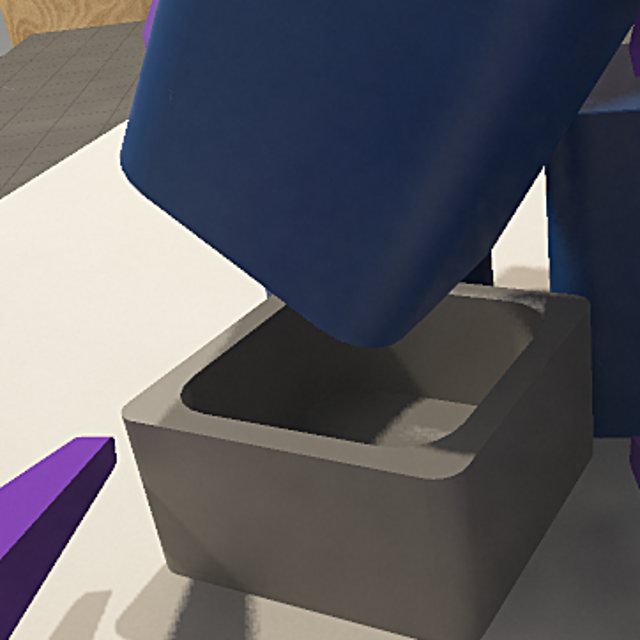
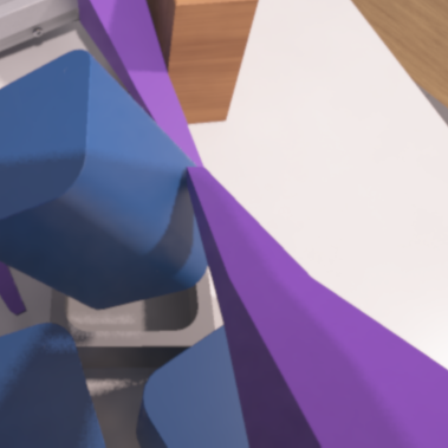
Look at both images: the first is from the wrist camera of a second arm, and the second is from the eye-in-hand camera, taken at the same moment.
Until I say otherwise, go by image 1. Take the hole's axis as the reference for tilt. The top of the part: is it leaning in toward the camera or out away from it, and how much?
In toward the camera, 22.1 degrees
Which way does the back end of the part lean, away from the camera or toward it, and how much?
Toward the camera, 22.1 degrees.
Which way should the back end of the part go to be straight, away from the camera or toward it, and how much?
Away from the camera, 22.1 degrees.
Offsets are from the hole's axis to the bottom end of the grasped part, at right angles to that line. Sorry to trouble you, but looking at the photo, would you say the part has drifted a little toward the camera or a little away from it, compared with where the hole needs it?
away
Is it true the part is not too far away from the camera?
No
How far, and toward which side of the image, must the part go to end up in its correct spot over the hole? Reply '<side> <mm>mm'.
right 2.6mm
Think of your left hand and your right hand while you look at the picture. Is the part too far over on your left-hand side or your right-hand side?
It's too far over on the left-hand side.
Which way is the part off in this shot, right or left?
It's off to the left.
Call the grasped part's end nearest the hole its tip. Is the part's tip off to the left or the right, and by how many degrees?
The left, 26.9°
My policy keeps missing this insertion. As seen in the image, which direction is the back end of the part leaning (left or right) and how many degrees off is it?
Right, 26.9 degrees
